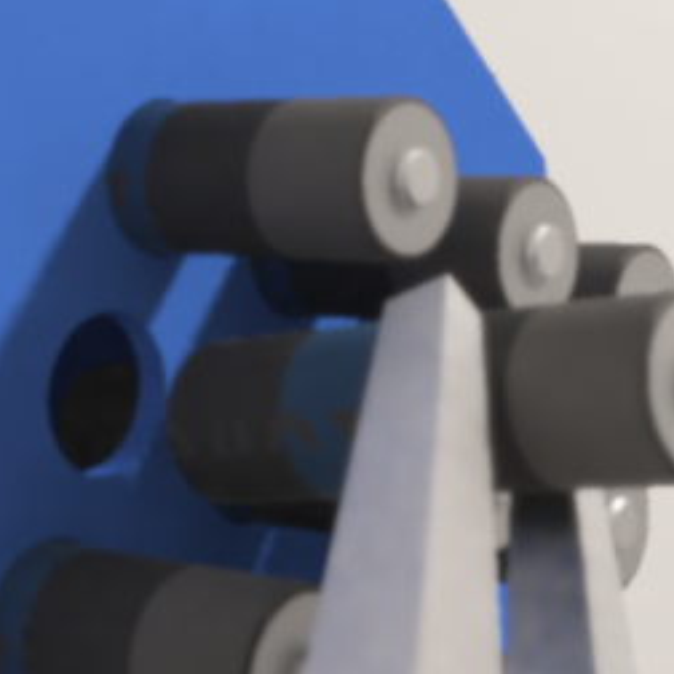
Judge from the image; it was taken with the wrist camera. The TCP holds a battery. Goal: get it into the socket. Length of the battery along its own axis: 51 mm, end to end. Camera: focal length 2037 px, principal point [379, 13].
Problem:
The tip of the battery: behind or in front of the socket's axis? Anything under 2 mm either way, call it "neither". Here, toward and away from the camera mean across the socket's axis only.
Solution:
behind
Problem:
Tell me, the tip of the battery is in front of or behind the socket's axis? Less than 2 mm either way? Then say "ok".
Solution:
behind
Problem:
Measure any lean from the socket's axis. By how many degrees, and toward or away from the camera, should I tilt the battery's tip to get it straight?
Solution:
4 degrees, toward the camera.
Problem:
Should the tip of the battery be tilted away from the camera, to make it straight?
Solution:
No
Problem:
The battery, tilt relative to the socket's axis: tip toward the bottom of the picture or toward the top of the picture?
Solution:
down
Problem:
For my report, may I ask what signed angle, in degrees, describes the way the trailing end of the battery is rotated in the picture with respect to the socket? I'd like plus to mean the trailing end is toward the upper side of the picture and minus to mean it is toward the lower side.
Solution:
+7°
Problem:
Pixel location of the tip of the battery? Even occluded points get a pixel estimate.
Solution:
[221, 421]
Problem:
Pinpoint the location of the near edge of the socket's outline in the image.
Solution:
[48, 386]
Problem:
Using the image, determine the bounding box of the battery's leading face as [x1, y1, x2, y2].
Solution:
[162, 341, 276, 503]
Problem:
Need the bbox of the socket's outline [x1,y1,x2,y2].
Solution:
[47, 310, 165, 476]
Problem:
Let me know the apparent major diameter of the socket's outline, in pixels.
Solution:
167
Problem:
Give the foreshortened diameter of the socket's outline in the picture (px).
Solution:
117
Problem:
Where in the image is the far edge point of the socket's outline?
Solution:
[165, 399]
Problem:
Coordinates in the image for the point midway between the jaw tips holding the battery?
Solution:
[494, 374]
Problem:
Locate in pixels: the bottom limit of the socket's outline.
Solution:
[98, 476]
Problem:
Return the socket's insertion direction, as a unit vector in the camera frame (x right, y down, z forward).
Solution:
[-0.78, 0.05, 0.62]
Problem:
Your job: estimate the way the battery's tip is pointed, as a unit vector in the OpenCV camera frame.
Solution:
[-0.75, 0.18, 0.63]
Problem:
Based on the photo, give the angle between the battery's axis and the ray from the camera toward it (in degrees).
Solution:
45
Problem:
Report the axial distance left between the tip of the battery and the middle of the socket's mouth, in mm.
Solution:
10.2
